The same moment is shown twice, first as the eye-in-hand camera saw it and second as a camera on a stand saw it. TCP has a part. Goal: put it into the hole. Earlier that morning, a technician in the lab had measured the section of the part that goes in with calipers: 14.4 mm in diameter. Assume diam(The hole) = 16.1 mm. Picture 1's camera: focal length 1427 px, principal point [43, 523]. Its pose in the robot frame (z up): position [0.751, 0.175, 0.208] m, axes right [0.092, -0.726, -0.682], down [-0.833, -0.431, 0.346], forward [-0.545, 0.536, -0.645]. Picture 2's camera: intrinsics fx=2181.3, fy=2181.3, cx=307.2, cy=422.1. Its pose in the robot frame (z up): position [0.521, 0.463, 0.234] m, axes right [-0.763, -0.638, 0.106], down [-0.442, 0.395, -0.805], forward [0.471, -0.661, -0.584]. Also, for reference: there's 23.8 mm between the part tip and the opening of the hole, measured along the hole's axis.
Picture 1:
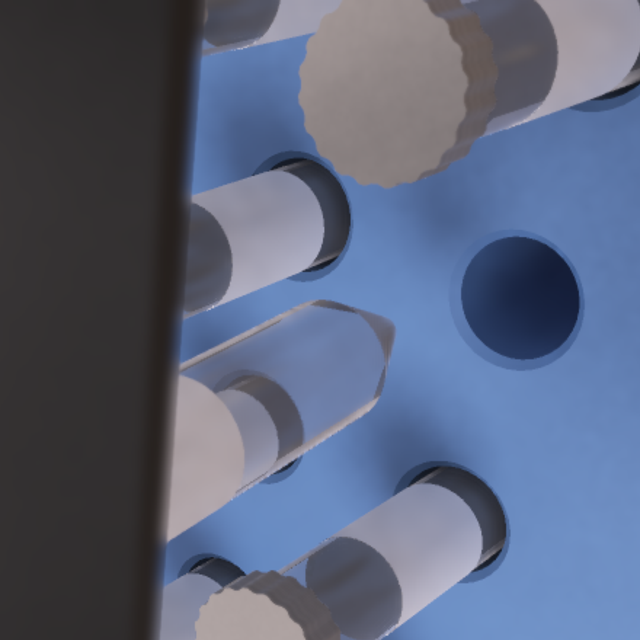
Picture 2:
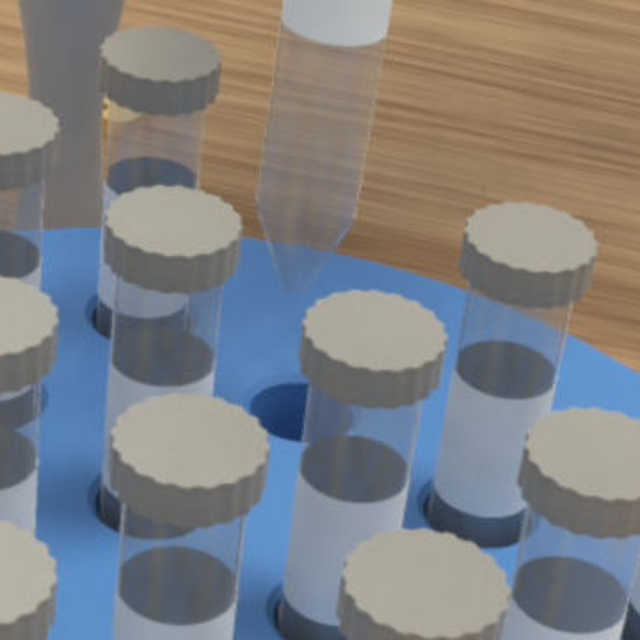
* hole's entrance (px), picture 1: [514, 301]
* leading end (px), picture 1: [382, 330]
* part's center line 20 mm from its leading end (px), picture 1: [294, 380]
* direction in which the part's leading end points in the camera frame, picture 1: [0.64, -0.36, 0.68]
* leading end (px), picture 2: [293, 286]
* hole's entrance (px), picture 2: [302, 406]
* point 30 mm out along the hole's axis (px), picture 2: [323, 240]
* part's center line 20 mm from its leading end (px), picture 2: [312, 164]
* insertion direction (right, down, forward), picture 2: [-0.11, 0.80, 0.58]
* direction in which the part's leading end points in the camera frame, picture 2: [-0.14, 0.83, 0.54]
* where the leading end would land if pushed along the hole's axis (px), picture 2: [277, 418]
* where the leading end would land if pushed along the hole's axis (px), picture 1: [479, 283]
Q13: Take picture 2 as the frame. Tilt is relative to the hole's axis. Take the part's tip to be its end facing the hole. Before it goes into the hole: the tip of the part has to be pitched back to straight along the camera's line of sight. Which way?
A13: Away from the lens
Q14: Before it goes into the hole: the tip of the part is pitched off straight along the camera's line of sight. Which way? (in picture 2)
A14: Toward the lens
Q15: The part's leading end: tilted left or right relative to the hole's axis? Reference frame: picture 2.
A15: left
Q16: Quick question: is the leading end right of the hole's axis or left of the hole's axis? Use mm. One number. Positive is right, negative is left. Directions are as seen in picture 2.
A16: -3.5
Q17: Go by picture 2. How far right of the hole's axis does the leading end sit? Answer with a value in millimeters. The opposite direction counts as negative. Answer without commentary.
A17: -3.5
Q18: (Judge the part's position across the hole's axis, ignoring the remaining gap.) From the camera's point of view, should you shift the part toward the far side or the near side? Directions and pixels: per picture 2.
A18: The far side
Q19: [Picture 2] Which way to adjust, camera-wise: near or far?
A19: Far.
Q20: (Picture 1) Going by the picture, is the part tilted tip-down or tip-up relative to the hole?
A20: tip-up
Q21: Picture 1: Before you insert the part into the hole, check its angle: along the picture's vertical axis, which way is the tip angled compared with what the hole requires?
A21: Up
